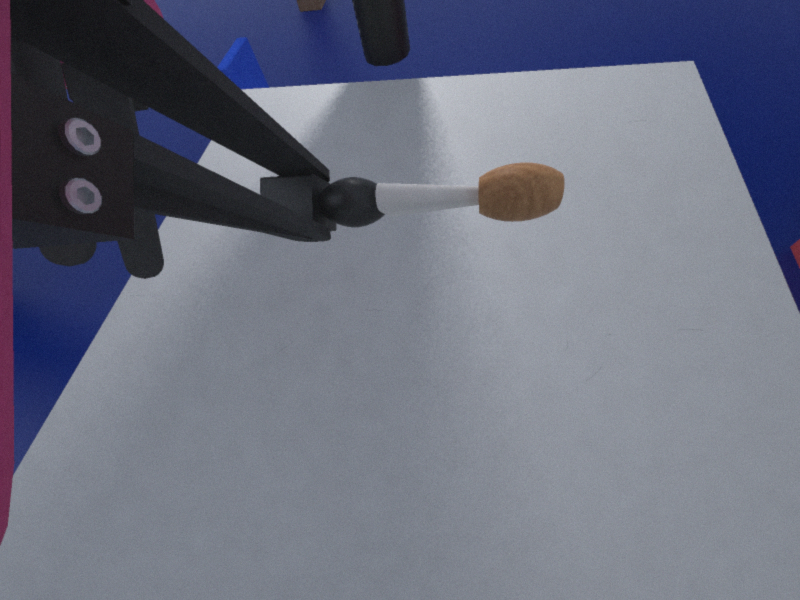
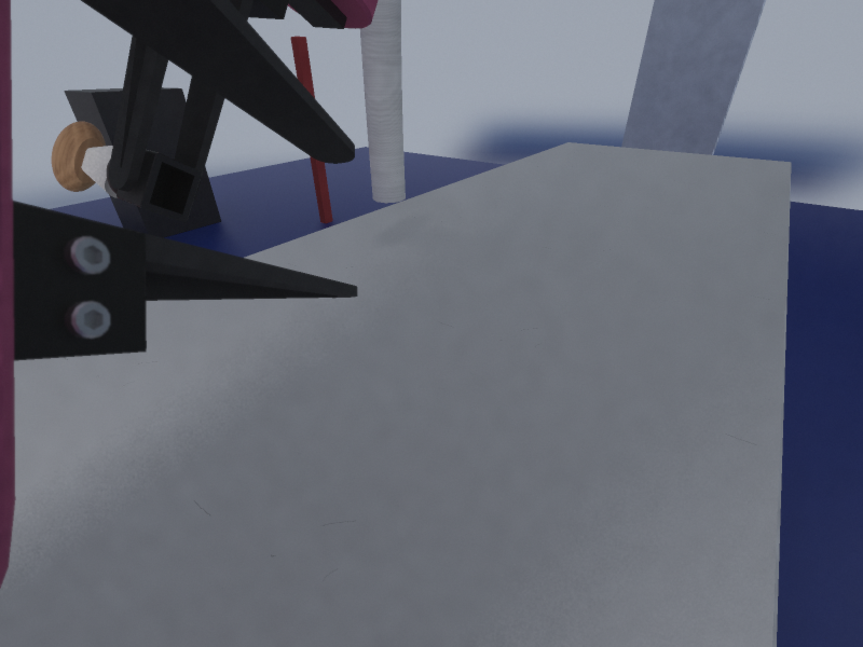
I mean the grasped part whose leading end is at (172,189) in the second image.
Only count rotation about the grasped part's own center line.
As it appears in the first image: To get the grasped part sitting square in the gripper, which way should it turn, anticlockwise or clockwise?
clockwise
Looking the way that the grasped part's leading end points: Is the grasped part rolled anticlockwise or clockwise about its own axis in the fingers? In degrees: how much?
5° anticlockwise
